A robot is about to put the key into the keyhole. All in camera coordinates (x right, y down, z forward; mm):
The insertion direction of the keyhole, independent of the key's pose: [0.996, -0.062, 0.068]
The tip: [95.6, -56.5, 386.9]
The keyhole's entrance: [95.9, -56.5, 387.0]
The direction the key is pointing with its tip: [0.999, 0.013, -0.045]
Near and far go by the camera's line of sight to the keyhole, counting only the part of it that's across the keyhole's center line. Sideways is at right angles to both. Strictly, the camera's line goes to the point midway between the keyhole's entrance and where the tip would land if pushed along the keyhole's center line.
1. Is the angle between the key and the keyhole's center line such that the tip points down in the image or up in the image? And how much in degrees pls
3° down
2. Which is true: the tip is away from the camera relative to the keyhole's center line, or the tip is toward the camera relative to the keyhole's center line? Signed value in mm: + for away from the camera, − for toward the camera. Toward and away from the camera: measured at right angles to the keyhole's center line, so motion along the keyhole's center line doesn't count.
-0.1
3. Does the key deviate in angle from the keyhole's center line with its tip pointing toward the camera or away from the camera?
Toward
